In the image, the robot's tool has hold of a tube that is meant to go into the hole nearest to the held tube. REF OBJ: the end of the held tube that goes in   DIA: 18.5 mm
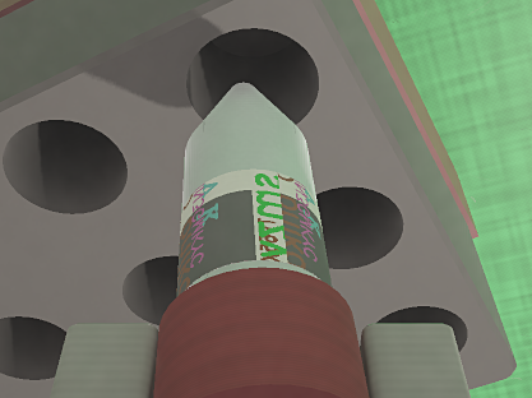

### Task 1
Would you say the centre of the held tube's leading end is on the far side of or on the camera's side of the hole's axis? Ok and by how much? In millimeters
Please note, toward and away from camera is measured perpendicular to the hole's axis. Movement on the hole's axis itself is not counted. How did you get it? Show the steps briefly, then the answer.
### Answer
Tip at (243, 93), hole at (252, 86)
Gap along the axis ≈ 0.2 mm
Pushed straight in, it lands at (243, 93)
Its miss has a component of 7.0 px away from the camera
Scale that way ≈ 4.88 px/mm
Offset = 7.0 / 4.88 = 1.4 mm
Answer: Far side, 1.4 mm
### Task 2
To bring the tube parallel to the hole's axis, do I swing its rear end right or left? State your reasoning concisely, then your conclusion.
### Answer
Tip at (243, 93)
50 mm back along its center line: (258, 353)
If it were straight, that would be at (240, 354)
The difference has a component of 17.5 px right
At about 9.08 px/mm, that's 17.5 / 9.08 = 1.9 mm
Its rear end leans asin(1.9 / 50) = 2° that way, so its tip points left
Answer: Left
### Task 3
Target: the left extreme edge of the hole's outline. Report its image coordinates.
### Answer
(186, 86)
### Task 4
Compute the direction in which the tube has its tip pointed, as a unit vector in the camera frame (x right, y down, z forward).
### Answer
[-0.05, -0.54, 0.84]
